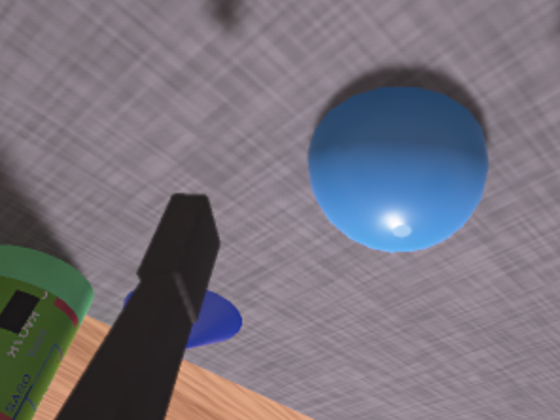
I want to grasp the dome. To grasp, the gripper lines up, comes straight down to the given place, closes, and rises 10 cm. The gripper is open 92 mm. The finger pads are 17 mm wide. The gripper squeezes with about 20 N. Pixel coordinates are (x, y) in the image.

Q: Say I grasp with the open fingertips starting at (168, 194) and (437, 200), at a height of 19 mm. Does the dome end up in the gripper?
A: No
